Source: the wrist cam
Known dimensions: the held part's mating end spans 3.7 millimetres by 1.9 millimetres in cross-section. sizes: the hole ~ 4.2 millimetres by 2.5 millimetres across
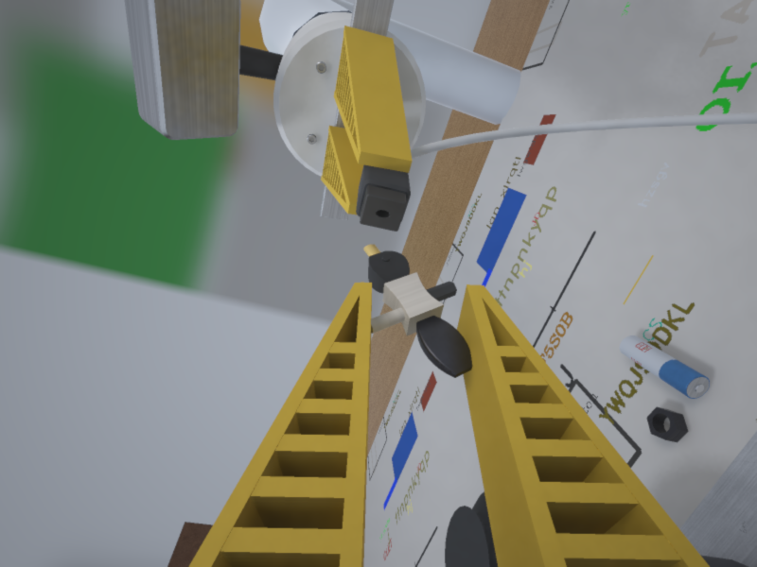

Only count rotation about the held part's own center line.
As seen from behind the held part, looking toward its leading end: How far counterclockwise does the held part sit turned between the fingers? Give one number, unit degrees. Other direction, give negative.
-2
